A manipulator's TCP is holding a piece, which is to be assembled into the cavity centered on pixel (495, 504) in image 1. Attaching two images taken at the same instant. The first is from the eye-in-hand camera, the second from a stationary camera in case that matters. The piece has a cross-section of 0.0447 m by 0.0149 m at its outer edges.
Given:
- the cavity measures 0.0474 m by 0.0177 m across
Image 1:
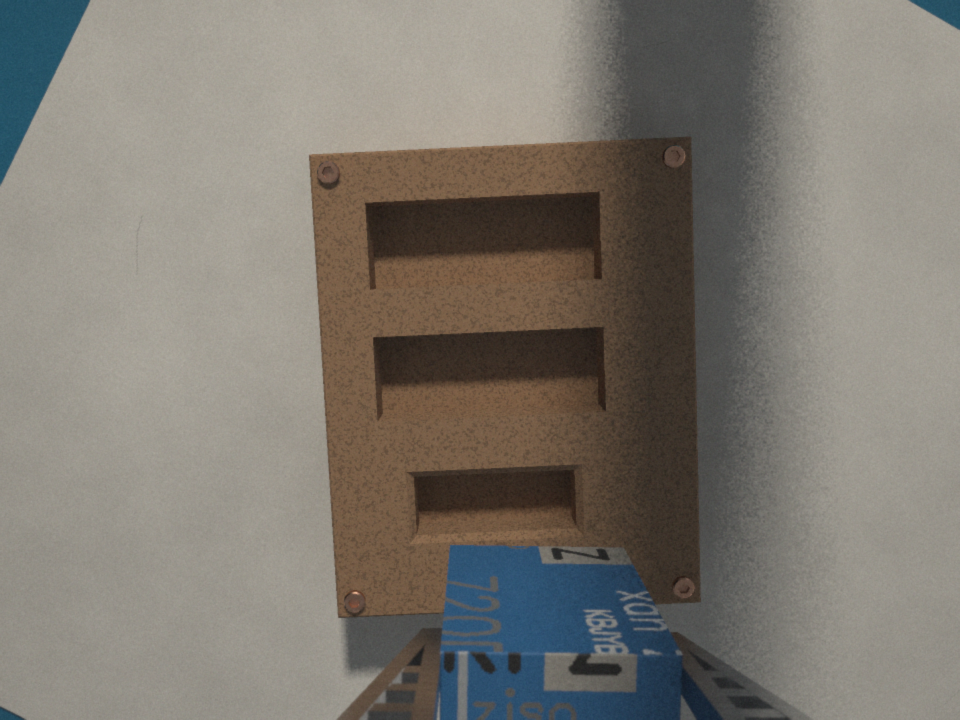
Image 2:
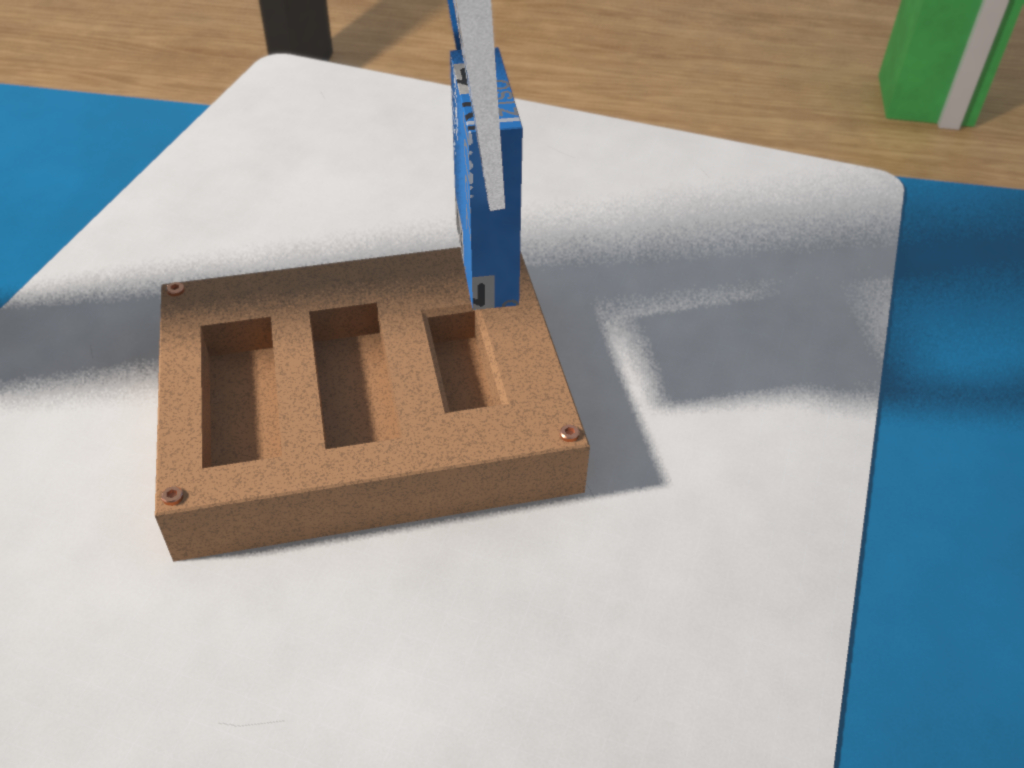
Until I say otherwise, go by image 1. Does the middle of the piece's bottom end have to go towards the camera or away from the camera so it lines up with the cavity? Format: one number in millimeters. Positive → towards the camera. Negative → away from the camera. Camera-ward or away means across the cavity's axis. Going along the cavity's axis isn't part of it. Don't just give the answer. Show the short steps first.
Image 1: leading end at (536, 574), cavity at (495, 504)
Image 2: leading end at (486, 263), cavity at (462, 355)
Let g be the gap along the axis, d the offset away from image 1's camera, and s the offset to the right in image 1
s ≈ 8.1 mm
In image 1 it looks 18.6 mm out along the axis: 0.26 g + 0.96 d - 0.06 s = 18.6
In image 2 it looks 30.3 mm out along the axis: 0.71 g + 0.19 d + 0.68 s = 30.3
Solving: g = 31.9 mm, d = 11.2 mm
So: +11.2
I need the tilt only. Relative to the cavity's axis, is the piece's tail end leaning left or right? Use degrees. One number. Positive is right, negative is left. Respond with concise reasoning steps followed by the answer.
Leading end at (536, 574)
50 mm back along its center line: (553, 656)
If it were straight, that would be at (553, 658)
The difference has a component of 0.1 px right
At about 4.95 px/mm, that's 0.1 / 4.95 = 0.0 mm
Its tail end leans asin(0.0 / 50) = 0° that way
So: 0
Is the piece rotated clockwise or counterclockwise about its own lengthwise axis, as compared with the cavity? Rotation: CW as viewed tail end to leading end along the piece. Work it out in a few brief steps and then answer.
Across its leading end, its midline runs from (449, 572) to (622, 575)
Matched to the cavity, that would run from (449, 577) to (622, 570)
So it's rolled about 3° clockwise
So: Clockwise
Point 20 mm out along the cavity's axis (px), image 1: (497, 523)
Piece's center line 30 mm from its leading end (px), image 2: (485, 189)
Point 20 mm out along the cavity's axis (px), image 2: (461, 312)
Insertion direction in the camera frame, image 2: [-0.02, 0.69, 0.72]
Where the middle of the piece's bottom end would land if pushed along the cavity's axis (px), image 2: (486, 333)
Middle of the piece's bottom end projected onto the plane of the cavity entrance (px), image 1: (528, 537)
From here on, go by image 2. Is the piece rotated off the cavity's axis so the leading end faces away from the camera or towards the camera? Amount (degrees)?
0 deg
